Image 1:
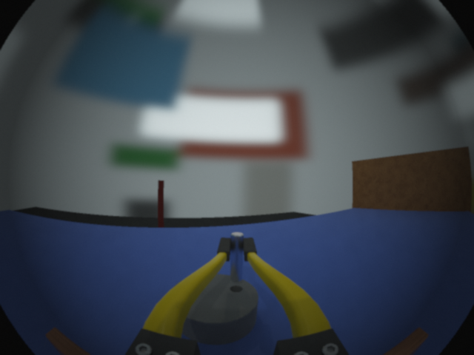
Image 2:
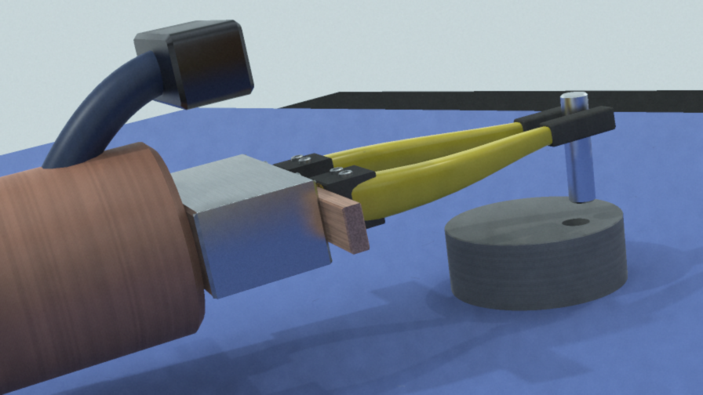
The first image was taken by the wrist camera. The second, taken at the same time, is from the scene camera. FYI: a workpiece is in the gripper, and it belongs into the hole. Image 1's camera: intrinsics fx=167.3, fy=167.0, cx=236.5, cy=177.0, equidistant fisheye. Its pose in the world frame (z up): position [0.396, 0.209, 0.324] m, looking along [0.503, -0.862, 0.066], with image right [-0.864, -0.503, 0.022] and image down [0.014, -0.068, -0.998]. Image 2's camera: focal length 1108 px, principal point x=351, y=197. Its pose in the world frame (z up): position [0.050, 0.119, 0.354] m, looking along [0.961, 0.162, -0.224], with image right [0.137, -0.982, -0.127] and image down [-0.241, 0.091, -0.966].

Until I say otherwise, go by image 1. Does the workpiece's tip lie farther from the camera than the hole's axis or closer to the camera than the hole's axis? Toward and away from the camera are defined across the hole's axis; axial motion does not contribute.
Farther
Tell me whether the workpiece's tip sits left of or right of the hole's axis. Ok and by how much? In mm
Left, 0.2 mm
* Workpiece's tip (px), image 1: x=236, y=279
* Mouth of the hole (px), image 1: x=236, y=288
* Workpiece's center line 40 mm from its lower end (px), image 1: x=237, y=234
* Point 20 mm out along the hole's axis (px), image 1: x=236, y=268
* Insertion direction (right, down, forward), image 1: [-0.02, 1.00, -0.07]
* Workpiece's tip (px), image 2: x=582, y=200
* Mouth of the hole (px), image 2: x=575, y=222
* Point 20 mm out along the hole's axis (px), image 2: x=571, y=170
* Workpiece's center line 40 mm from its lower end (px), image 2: x=573, y=94
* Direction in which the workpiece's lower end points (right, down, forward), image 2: [0.13, 0.97, 0.22]
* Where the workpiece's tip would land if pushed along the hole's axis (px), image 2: x=584, y=219
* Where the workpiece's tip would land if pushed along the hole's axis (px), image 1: x=235, y=286
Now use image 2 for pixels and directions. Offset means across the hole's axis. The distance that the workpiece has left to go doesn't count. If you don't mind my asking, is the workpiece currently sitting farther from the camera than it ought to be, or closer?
farther
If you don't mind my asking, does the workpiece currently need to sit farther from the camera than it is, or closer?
closer
